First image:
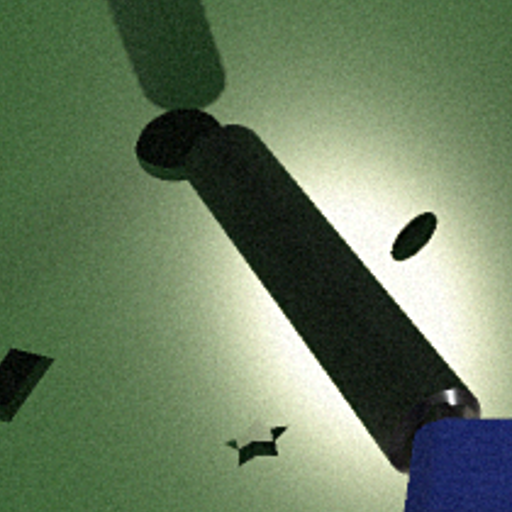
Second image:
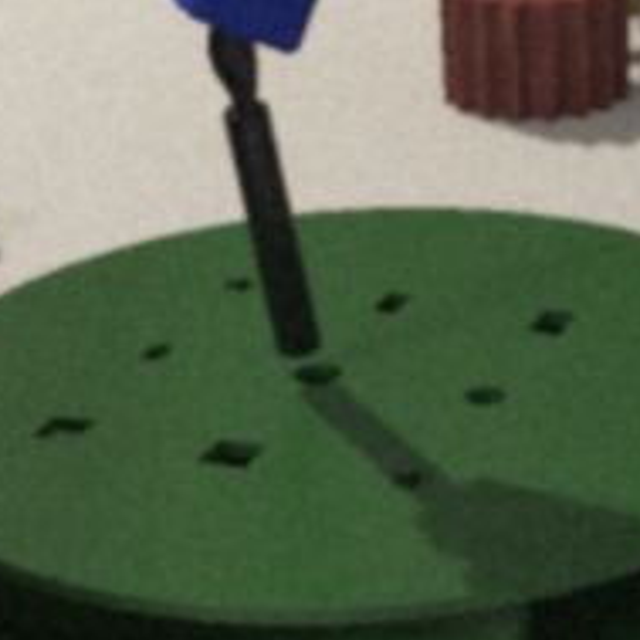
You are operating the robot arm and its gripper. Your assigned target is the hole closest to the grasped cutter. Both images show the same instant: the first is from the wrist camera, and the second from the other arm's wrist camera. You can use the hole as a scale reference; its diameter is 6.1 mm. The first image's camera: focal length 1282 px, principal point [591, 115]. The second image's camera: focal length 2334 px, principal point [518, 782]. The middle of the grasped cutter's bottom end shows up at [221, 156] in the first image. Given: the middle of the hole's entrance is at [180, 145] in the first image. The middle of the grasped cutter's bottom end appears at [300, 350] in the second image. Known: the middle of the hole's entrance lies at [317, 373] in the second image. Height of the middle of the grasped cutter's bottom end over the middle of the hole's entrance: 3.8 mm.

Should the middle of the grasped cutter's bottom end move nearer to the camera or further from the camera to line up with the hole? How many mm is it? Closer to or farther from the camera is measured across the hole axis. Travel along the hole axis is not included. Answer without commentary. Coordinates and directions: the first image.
0.6 mm further

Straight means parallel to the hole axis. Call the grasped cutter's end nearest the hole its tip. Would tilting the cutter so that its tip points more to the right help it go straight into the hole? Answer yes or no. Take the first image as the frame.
yes

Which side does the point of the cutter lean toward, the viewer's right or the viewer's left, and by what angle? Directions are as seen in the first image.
The viewer's left, 8°

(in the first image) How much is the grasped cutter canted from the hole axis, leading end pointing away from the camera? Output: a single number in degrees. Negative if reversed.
0
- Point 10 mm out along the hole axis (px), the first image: [215, 228]
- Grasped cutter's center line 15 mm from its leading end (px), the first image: [314, 276]
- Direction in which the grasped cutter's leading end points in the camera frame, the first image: [-0.57, -0.46, 0.68]
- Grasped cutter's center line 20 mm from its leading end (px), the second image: [264, 193]
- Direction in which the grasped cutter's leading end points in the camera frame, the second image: [0.15, 0.78, 0.61]
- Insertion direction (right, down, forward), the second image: [0.03, 0.83, 0.56]
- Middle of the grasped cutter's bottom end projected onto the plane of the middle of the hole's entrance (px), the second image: [302, 379]
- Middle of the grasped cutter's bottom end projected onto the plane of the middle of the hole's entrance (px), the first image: [208, 127]

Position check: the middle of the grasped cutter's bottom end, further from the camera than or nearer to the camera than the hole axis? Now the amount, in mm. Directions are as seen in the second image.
1.4 mm nearer

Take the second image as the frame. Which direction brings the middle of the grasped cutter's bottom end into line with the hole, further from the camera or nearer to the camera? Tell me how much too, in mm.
1.4 mm further
